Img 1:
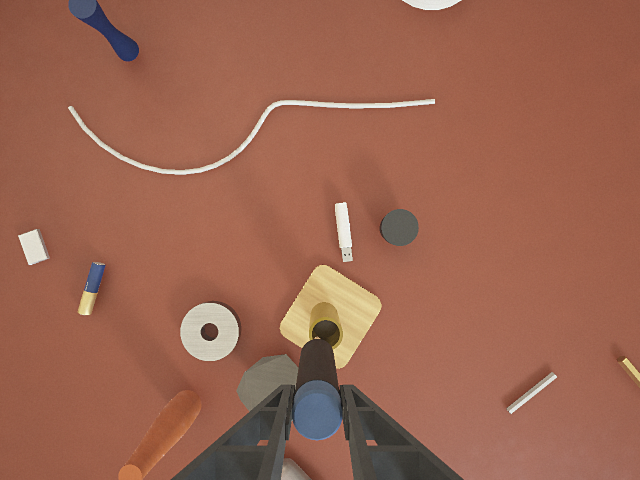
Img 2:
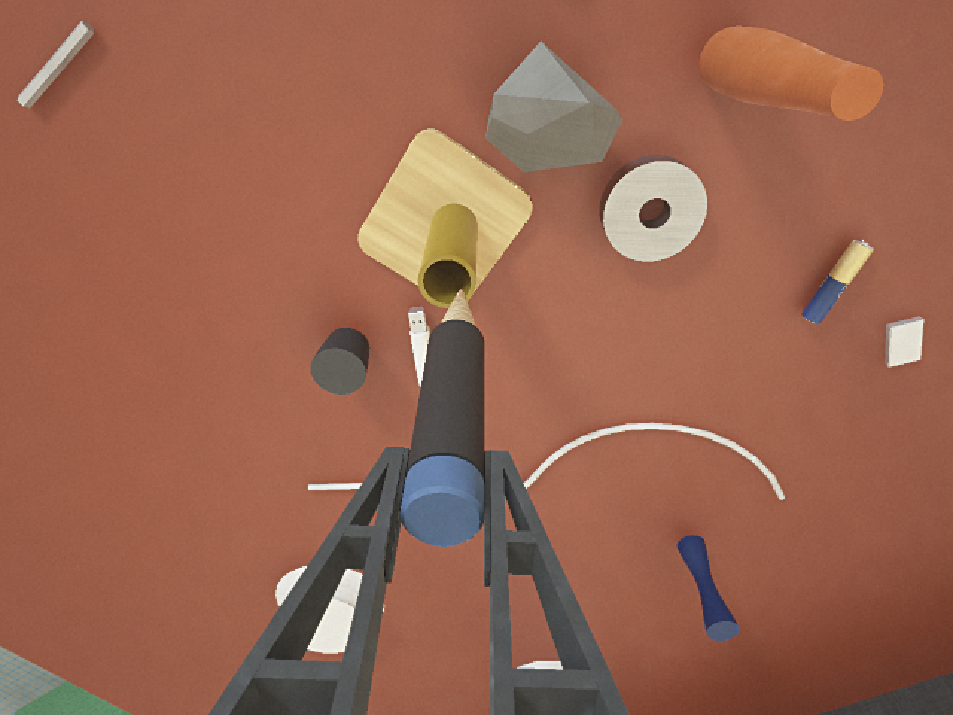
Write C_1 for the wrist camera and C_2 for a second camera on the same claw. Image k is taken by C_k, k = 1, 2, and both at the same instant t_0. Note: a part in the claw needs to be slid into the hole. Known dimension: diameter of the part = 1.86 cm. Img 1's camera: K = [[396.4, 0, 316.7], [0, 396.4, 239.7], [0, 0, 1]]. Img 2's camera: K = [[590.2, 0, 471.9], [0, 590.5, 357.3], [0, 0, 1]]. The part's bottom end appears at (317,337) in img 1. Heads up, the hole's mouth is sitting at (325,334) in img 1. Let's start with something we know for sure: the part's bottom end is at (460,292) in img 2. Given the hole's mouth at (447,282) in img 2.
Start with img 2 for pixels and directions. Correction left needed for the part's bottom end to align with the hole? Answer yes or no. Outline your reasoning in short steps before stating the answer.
Leading end at (460,292), hole at (447,282)
Gap along the axis ≈ 9.4 mm
Pushed straight in, it lands at (461,281)
Its miss has a component of 14.7 px right
Scale that way ≈ 2.51 px/mm
Offset = 14.7 / 2.51 = 5.9 mm
=> Yes
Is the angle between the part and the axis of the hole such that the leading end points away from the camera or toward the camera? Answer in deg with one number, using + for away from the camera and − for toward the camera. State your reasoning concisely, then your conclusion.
If it were straight, the part would be seen about 25° from end-on
It's seen about 25° from end-on
Its back end leans 25 - 25 = 0°
=> 0
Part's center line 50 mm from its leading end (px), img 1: (317,361)
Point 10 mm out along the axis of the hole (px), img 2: (445,292)
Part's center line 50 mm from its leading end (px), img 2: (455,360)
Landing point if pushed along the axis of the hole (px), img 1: (317,334)
